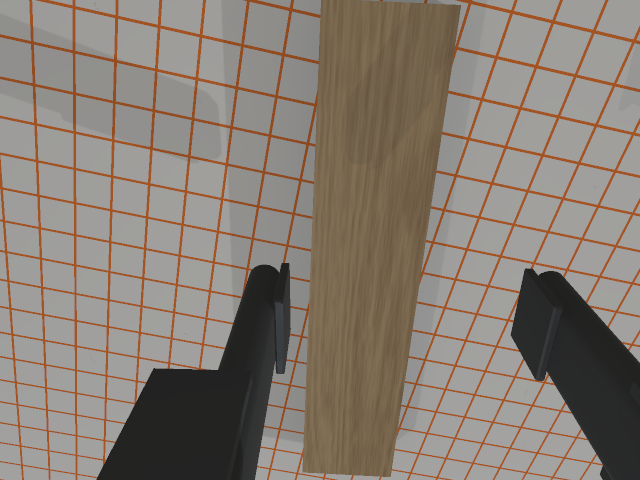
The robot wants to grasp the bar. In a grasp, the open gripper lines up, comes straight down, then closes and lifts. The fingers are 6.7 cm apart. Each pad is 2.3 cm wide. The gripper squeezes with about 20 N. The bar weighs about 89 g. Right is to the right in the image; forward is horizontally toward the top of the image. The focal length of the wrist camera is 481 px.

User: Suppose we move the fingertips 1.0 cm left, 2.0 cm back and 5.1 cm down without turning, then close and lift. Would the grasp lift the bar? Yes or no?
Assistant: Yes

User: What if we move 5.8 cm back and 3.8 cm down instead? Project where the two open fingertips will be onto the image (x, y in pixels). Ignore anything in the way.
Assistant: [301, 369] and [461, 373]
